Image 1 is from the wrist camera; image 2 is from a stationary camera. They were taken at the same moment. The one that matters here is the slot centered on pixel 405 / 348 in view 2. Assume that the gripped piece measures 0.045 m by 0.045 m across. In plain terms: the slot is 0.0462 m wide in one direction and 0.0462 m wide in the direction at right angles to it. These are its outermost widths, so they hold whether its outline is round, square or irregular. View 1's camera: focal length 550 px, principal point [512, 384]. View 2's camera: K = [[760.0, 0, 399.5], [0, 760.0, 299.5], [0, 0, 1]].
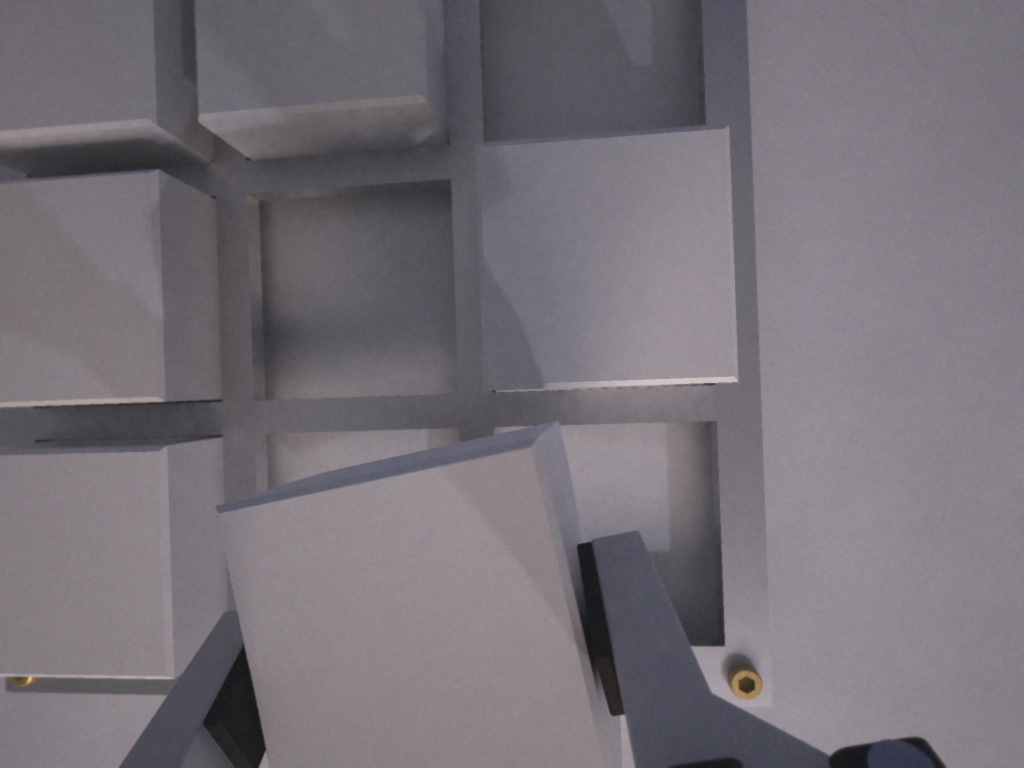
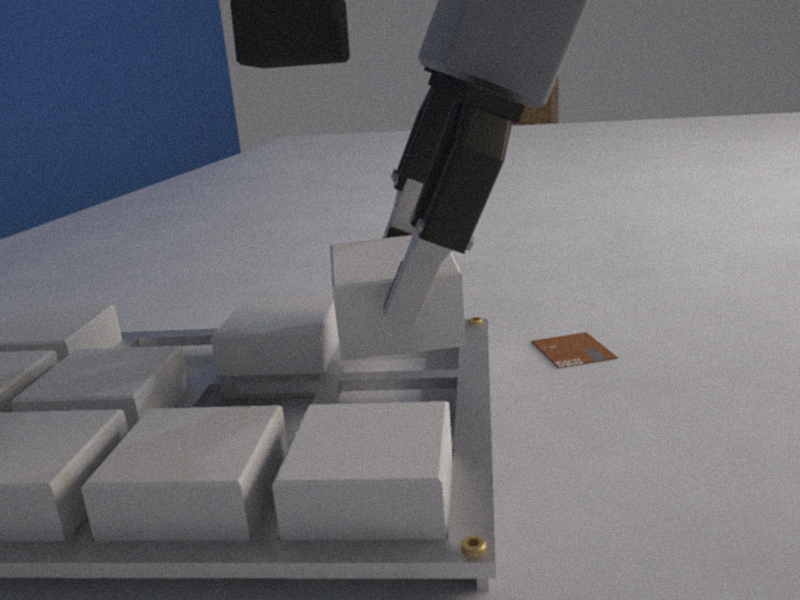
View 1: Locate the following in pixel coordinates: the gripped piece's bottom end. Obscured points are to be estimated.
[464, 571]
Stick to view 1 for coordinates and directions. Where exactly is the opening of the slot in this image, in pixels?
[607, 534]
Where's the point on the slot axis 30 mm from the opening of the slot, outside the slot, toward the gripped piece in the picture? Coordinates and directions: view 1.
[622, 587]
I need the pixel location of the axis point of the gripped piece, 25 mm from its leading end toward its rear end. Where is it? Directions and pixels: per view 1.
[415, 635]
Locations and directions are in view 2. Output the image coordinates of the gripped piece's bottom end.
[397, 328]
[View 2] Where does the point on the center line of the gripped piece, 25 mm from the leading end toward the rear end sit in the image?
[392, 267]
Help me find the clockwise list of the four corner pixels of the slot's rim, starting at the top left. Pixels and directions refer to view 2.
[360, 330], [460, 326], [458, 369], [343, 372]
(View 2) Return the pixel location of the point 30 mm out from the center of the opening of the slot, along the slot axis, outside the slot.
[400, 281]
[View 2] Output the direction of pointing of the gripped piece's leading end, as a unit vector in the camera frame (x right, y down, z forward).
[0.08, 0.91, 0.40]
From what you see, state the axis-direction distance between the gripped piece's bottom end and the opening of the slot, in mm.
20 mm
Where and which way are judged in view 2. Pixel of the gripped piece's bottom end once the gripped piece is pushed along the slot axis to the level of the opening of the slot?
[401, 374]
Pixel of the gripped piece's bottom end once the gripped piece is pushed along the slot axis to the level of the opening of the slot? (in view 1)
[480, 540]
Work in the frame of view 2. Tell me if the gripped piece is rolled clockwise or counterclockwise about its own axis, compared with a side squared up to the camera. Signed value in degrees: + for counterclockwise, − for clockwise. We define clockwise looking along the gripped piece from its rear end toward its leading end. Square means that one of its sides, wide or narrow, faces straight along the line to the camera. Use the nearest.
3
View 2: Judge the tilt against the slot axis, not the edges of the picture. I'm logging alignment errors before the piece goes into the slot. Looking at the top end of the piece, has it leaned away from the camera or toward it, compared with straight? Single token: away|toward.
toward
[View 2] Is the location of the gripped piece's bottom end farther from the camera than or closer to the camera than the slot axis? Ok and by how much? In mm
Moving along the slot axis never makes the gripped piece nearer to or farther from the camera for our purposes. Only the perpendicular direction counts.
Closer, 27 mm
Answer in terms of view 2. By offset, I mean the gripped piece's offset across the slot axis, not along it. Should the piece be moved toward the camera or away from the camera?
away from the camera
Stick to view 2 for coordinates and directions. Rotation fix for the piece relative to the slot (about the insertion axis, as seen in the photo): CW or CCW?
CW
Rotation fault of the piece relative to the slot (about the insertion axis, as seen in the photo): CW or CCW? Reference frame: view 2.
CCW
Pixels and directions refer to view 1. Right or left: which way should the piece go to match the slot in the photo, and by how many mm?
Right, 26 mm
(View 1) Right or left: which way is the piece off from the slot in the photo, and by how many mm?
Left, 26 mm
